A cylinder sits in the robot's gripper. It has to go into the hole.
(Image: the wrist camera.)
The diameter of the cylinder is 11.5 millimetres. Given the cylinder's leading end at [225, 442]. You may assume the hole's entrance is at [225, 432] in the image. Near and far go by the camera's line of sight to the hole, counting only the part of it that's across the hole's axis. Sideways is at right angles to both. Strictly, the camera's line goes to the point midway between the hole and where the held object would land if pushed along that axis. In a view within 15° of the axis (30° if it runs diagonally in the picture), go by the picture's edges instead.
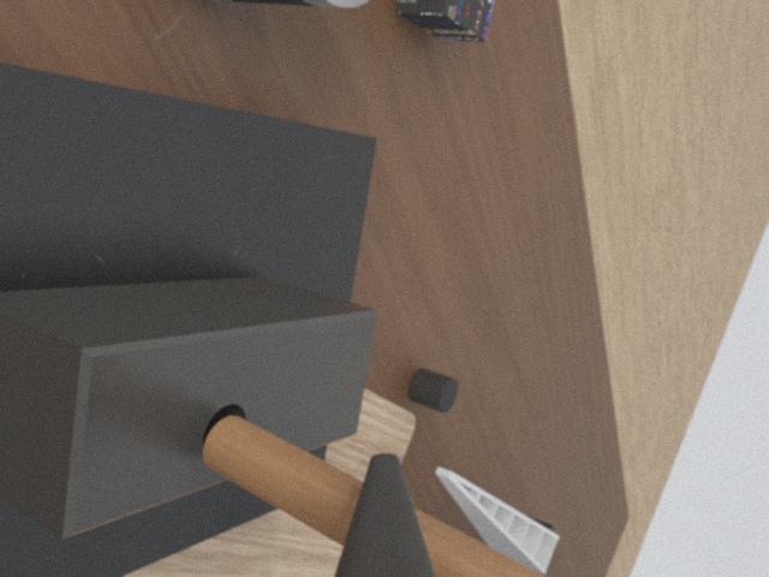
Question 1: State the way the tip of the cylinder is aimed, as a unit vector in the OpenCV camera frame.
[-0.80, -0.28, 0.53]
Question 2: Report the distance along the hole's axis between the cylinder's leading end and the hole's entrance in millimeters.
4 mm
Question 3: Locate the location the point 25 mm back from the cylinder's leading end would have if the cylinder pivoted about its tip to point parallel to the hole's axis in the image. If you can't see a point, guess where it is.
[322, 488]
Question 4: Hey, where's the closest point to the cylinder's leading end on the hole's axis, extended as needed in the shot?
[238, 438]
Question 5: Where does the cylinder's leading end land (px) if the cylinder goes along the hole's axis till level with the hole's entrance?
[212, 436]
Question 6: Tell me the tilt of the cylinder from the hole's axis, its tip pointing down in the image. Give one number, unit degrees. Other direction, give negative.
-3
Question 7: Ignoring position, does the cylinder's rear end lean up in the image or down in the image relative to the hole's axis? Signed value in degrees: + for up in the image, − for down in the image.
-3
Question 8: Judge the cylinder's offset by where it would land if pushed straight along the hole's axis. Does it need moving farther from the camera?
Yes.
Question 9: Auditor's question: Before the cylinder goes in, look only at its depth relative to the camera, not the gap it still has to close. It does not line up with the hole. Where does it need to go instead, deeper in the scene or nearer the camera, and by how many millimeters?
Deeper in the scene, 3 mm
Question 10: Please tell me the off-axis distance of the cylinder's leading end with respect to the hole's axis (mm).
4
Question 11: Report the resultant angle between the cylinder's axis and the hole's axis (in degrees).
3
